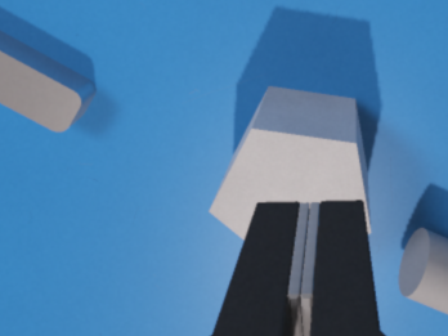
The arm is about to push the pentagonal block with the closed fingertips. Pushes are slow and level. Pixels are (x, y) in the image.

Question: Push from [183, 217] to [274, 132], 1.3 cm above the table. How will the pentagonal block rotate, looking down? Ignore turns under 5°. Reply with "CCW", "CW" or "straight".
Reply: CW
